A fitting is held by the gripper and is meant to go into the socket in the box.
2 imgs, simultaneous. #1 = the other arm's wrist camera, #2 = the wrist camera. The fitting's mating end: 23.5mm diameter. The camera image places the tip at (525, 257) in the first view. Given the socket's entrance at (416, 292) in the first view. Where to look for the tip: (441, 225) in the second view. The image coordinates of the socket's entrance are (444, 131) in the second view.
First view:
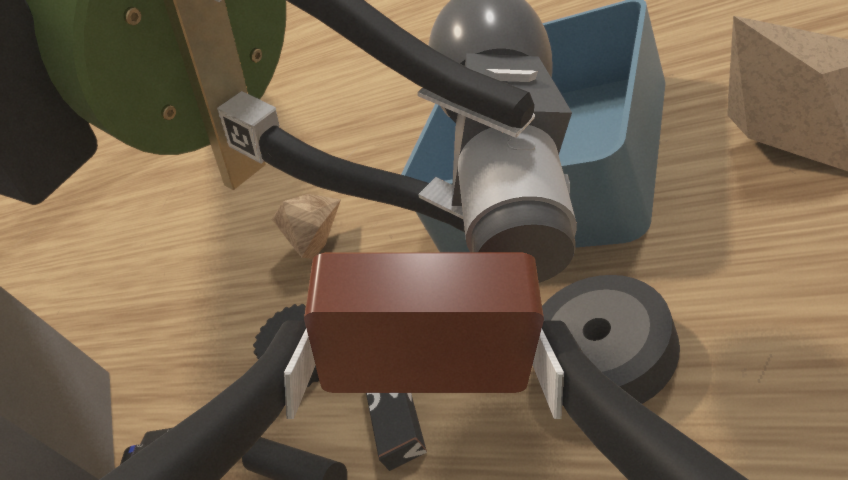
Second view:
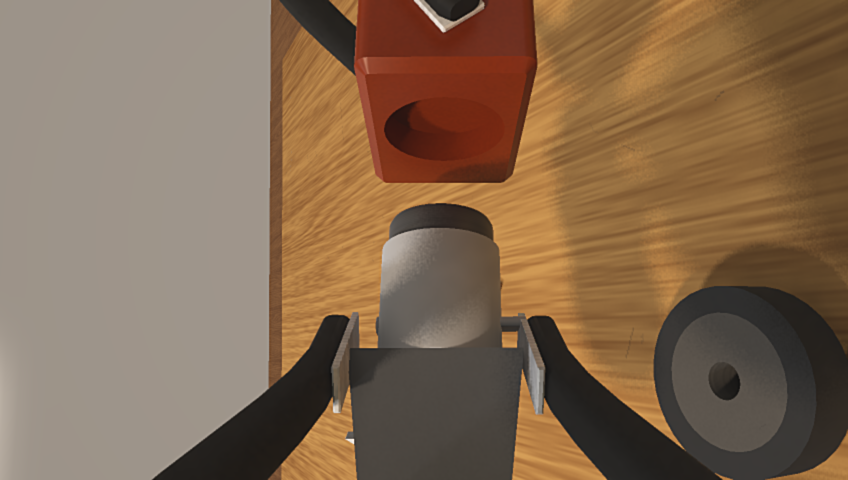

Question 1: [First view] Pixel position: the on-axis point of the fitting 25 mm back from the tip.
(510, 180)

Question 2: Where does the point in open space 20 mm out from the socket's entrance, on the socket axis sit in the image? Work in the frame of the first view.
(416, 225)

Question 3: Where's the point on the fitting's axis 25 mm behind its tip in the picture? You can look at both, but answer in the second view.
(439, 332)

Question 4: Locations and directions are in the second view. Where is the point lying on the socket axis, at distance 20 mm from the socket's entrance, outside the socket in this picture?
(444, 225)

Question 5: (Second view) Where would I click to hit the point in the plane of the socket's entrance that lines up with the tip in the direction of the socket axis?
(441, 187)

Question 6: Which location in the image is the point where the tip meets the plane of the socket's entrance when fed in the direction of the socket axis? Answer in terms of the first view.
(529, 290)

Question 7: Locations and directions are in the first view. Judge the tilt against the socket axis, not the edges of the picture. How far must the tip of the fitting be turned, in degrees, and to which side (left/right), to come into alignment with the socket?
2 degrees, left

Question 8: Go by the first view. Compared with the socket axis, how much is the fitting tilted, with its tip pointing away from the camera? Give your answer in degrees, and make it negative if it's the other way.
1

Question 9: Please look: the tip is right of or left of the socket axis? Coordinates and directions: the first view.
right

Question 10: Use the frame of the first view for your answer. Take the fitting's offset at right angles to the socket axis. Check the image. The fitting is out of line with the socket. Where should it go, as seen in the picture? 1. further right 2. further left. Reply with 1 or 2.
2

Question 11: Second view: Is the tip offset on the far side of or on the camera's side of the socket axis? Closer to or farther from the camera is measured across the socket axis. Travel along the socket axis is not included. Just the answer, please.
far side

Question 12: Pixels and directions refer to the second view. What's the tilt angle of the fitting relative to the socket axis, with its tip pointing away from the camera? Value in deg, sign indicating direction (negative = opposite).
2

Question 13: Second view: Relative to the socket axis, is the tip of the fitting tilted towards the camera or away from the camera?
away
